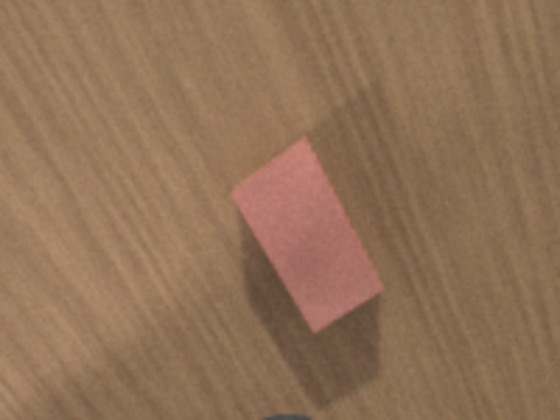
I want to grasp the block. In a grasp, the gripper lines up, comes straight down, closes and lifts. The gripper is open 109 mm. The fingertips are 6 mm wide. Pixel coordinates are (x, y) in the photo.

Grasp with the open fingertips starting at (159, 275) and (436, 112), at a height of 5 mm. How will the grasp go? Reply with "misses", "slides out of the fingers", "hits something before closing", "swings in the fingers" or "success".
success
